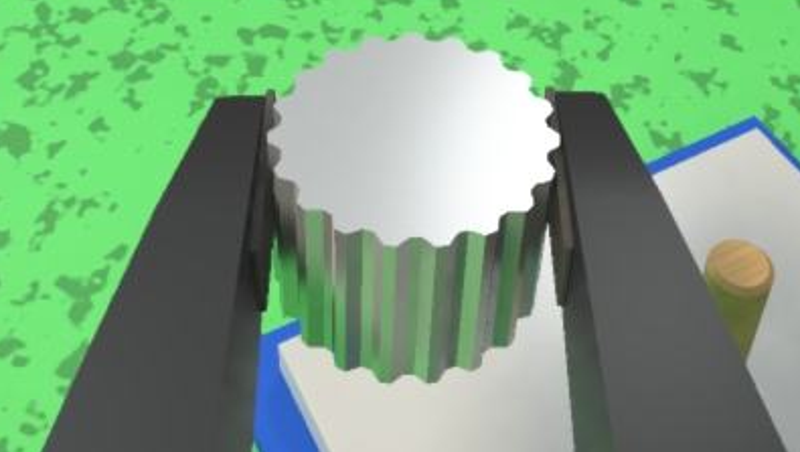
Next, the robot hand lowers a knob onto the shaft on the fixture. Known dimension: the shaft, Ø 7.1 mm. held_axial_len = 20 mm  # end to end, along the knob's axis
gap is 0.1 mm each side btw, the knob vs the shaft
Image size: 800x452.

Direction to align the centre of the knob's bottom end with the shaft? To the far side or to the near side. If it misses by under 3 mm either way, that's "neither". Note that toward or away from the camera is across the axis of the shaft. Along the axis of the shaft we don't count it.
far side
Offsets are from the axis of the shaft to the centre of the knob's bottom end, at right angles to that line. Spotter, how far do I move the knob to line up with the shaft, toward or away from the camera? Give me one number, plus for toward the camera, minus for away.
-9.3 mm
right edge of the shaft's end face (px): (769, 269)
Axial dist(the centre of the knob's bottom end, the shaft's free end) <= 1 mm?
yes
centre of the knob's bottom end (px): (407, 266)
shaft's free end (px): (741, 263)
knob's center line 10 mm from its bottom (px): (410, 200)
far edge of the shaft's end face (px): (742, 241)
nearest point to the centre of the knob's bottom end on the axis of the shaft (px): (743, 257)
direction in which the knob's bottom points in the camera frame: [-0.05, 0.81, 0.58]
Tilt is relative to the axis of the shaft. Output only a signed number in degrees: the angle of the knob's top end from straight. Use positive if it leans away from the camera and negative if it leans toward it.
3
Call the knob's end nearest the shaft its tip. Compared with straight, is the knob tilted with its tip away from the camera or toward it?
It's tilted with its tip toward the camera.
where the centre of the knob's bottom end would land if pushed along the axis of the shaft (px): (407, 272)
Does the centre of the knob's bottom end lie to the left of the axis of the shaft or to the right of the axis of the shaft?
left
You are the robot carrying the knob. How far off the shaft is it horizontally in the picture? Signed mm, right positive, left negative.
-33.7 mm
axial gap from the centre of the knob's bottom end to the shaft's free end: 1.0 mm
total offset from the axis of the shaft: 35.0 mm
